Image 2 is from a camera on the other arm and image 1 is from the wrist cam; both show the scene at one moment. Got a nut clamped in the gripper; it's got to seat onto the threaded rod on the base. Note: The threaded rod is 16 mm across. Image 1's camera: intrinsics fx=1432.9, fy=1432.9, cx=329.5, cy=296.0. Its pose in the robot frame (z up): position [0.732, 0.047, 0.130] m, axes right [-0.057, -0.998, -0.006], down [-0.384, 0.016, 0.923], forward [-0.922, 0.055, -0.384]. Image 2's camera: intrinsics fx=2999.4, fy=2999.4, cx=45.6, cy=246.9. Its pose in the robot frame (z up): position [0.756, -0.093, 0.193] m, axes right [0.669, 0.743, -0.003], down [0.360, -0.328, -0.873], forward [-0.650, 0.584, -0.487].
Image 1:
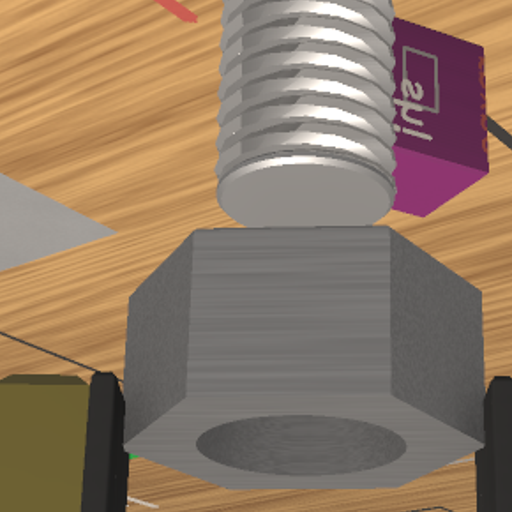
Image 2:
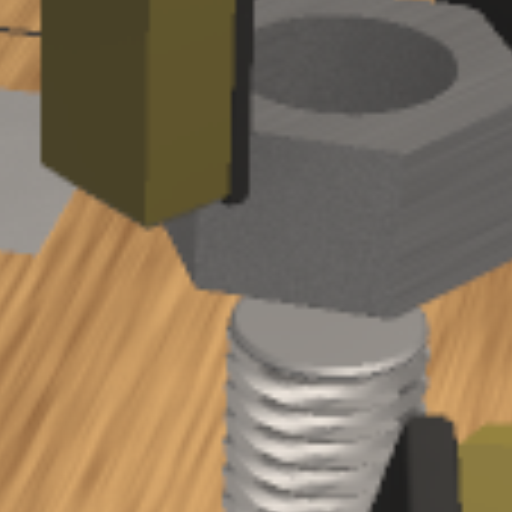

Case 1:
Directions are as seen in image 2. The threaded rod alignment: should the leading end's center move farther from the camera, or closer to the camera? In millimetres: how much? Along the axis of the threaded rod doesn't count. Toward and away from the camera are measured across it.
0.0 mm
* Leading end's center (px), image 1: (304, 290)
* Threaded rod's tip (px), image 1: (305, 203)
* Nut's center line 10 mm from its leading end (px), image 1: (302, 404)
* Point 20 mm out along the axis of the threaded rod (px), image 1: (302, 425)
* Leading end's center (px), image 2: (334, 225)
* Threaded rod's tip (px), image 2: (329, 318)
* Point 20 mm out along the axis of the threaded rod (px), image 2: (341, 85)
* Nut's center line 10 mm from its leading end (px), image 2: (340, 107)
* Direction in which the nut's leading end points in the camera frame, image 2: [0.00, 0.87, 0.49]
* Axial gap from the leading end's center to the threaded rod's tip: 8.2 mm
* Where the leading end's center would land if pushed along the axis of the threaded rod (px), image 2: (329, 318)
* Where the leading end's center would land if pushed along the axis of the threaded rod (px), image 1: (305, 202)
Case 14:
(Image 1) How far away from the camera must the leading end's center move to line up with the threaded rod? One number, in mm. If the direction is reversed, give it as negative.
0.0
